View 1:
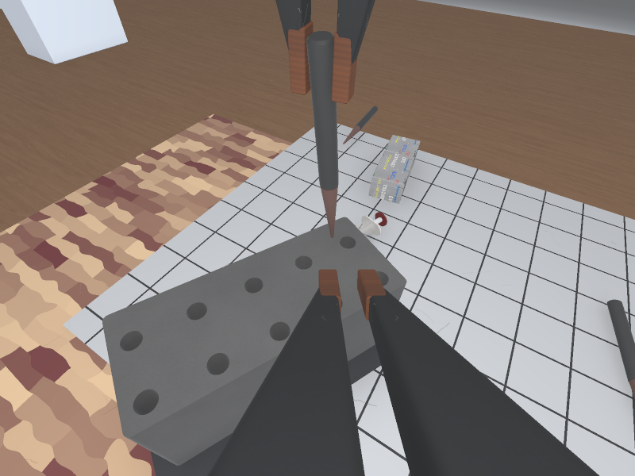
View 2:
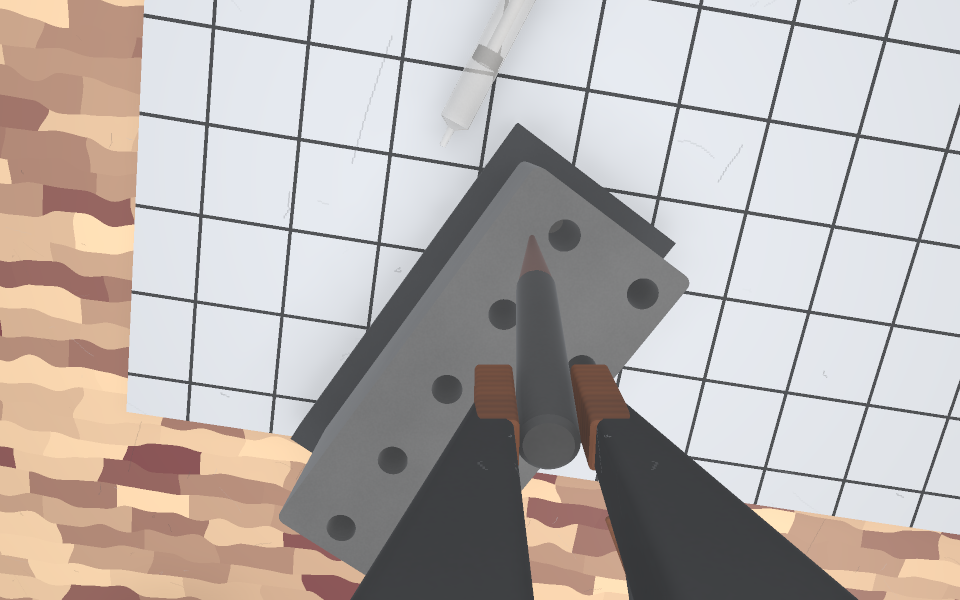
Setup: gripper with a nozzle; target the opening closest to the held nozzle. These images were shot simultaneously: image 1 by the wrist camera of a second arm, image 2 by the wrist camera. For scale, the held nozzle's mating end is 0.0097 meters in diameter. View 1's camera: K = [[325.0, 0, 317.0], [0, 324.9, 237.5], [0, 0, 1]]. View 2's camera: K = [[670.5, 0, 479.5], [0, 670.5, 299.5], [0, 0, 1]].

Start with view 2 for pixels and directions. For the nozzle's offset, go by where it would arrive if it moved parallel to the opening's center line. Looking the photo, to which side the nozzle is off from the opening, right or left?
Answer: Left
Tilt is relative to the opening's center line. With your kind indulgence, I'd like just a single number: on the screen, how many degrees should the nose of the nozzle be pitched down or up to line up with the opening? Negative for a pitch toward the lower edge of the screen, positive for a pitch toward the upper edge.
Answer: -8°
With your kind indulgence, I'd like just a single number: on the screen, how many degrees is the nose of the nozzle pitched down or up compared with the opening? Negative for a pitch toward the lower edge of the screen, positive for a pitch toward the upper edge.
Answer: +8°
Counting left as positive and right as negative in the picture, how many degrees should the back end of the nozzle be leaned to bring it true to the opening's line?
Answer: -3°
